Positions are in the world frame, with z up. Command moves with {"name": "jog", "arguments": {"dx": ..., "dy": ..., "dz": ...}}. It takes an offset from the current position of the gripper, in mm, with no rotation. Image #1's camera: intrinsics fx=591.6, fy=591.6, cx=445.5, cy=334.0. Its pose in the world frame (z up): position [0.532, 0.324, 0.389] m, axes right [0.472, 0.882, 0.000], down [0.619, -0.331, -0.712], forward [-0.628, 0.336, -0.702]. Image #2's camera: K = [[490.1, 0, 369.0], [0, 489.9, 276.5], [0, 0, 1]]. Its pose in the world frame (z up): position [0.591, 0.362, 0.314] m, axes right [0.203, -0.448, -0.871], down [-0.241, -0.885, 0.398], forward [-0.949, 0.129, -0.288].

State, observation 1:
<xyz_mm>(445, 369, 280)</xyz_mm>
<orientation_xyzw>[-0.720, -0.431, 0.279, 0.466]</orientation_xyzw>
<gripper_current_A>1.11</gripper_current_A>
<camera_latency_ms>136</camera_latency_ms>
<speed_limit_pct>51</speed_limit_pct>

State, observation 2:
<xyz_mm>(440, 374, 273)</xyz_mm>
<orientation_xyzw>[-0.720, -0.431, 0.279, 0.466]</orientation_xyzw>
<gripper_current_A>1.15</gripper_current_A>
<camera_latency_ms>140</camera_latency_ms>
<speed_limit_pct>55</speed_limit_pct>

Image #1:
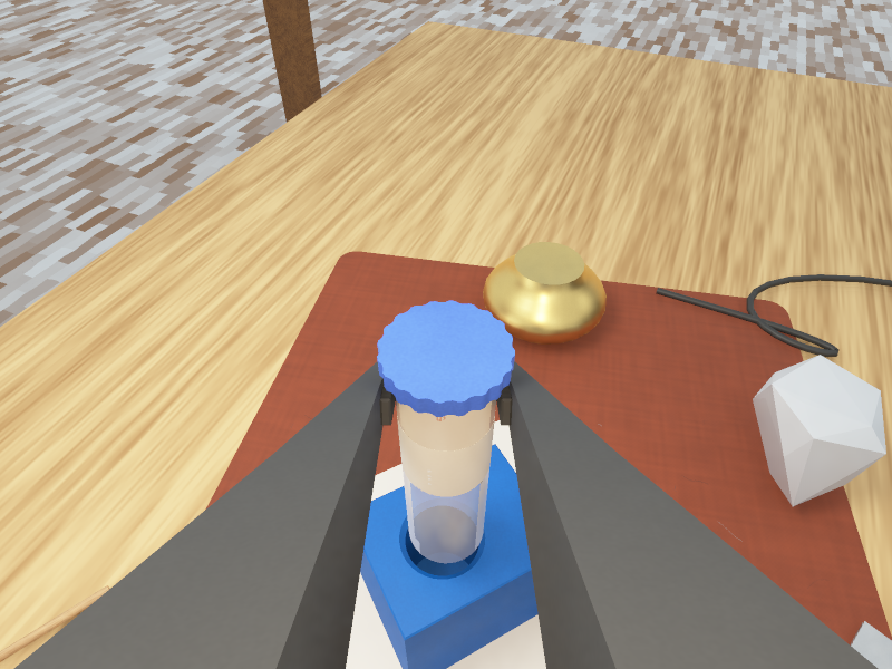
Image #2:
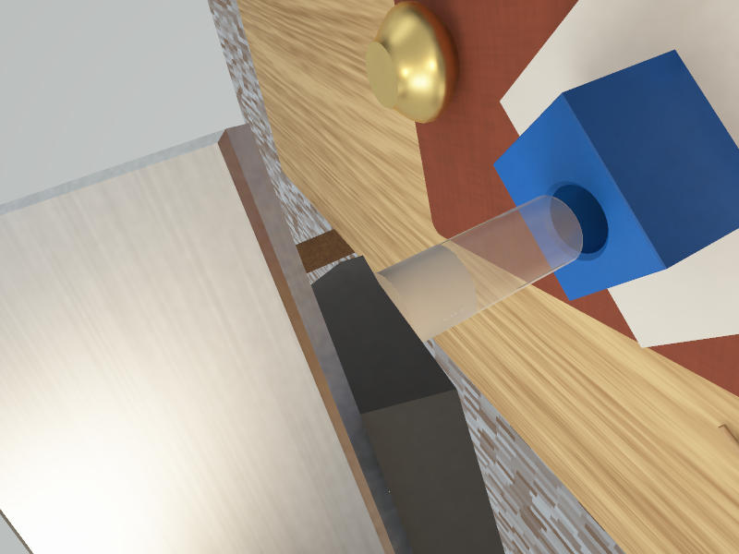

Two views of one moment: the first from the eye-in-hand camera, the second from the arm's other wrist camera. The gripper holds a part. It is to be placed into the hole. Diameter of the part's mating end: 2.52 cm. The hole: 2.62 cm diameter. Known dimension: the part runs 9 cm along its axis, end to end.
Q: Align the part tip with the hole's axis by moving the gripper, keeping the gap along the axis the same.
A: {"name": "jog", "arguments": {"dx": -2, "dy": 0, "dz": 0}}

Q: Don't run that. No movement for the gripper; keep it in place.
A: {"name": "jog", "arguments": {"dx": 0, "dy": 0, "dz": 0}}
